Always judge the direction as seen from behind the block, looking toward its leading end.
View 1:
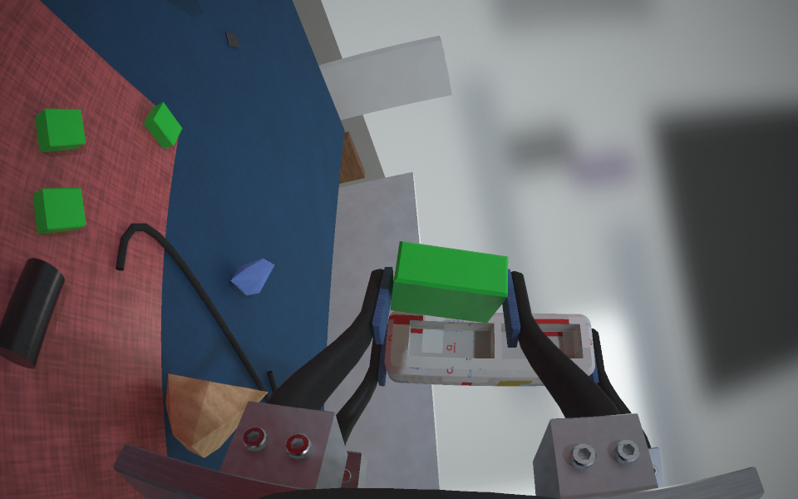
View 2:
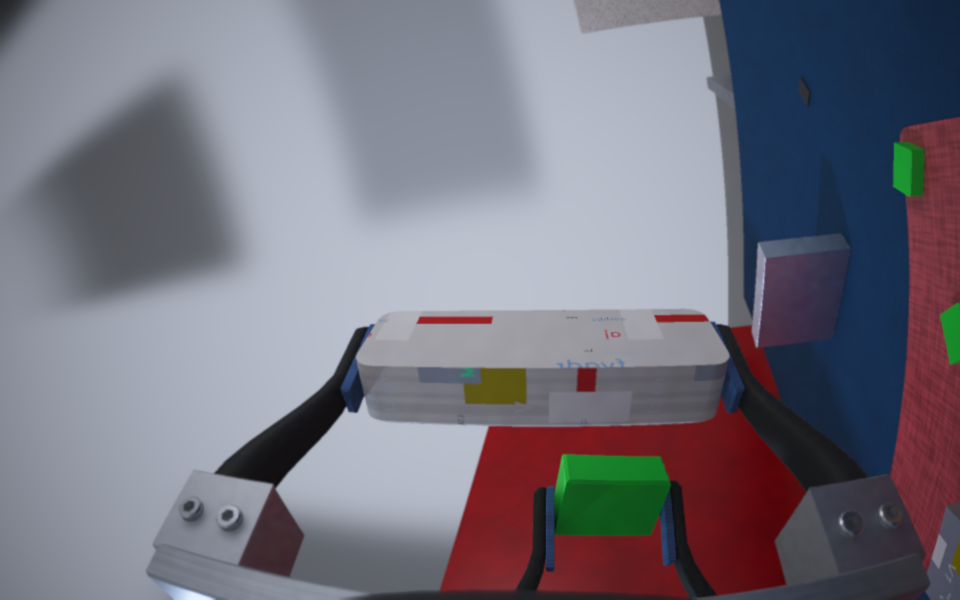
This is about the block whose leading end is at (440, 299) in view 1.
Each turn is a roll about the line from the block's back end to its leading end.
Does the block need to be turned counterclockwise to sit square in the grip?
yes
